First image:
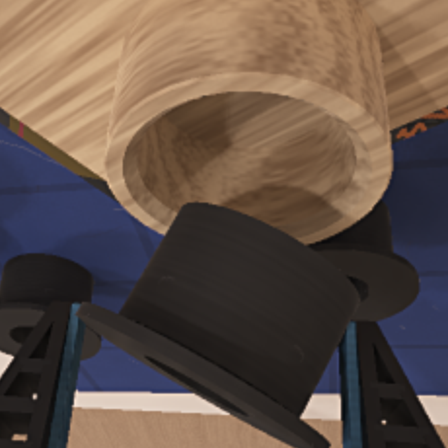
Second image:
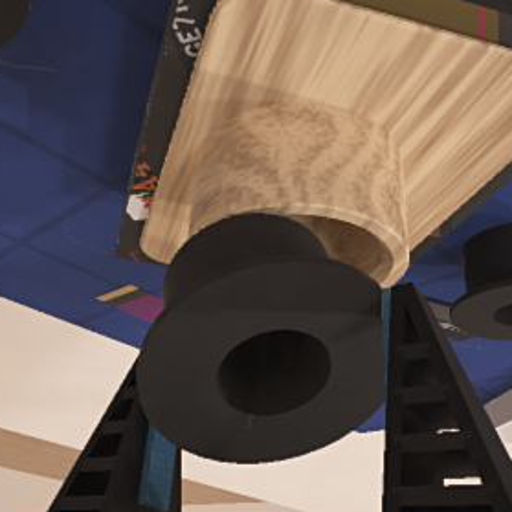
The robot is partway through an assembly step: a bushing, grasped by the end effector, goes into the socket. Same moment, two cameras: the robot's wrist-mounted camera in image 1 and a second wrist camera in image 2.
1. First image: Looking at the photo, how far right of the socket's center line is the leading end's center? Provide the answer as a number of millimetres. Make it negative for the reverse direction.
4
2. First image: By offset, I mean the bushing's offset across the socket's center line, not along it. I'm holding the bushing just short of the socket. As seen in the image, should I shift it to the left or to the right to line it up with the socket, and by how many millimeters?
To the left, 4 mm
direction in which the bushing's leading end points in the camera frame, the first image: [0.50, -0.84, 0.20]
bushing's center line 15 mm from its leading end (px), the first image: (220, 341)
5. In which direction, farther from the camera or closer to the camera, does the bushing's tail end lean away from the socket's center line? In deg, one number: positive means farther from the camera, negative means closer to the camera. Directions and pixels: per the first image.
14.1
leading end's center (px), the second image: (248, 286)
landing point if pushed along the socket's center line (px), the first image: (266, 216)
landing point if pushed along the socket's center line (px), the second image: (250, 249)
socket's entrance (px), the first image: (243, 179)
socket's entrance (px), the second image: (295, 265)
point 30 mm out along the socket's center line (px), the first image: (237, 365)
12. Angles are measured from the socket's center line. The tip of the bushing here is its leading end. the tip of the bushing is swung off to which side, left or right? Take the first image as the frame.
right
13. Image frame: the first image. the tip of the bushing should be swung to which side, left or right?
left
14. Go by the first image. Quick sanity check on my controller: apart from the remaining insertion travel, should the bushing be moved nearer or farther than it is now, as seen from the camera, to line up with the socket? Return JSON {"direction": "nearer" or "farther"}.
{"direction": "nearer"}
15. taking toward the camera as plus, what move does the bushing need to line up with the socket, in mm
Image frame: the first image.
+10 mm
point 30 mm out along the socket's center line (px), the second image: (291, 418)
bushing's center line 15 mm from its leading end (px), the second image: (264, 341)
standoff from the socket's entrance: 8 mm
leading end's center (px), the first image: (266, 258)
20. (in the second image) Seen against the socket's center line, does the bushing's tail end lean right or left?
right
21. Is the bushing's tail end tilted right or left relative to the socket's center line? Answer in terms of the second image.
right
